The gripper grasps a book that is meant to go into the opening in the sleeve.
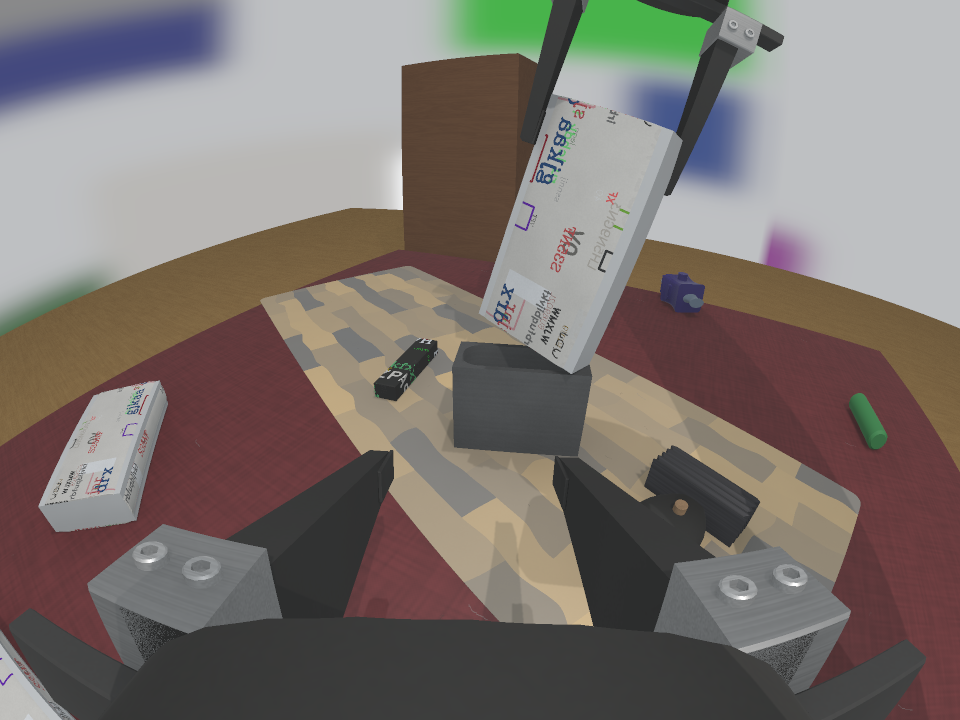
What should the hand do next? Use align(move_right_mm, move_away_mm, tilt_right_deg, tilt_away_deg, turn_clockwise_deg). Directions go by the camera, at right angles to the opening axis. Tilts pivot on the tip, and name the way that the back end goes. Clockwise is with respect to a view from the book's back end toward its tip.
align(-4.1, -6.6, -16, 0, -34)
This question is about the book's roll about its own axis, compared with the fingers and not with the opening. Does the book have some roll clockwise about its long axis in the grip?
Yes
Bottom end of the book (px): (532, 337)
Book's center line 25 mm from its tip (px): (548, 295)
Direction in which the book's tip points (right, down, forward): [-0.28, 0.83, 0.49]
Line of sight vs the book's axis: 66 degrees
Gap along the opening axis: 8.9 mm
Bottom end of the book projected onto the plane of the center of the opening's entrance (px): (531, 352)
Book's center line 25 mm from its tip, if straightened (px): (535, 293)
